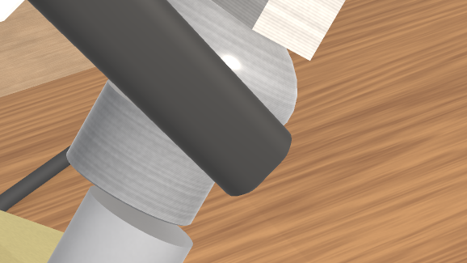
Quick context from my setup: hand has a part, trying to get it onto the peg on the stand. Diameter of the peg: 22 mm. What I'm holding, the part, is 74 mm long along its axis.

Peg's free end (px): (141, 216)
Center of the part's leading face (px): (129, 189)
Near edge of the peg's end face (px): (135, 227)
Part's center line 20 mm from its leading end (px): (182, 96)
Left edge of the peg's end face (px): (90, 187)
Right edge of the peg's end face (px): (192, 244)
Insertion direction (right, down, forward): [-0.51, 0.85, 0.14]
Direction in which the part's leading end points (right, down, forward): [-0.51, 0.85, 0.14]
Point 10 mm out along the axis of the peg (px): (167, 171)
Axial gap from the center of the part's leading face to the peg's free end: 4 mm
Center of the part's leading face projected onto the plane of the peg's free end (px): (118, 207)
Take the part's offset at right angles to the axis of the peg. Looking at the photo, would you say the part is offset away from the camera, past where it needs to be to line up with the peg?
No
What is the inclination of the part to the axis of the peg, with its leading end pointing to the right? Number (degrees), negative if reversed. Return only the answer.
0
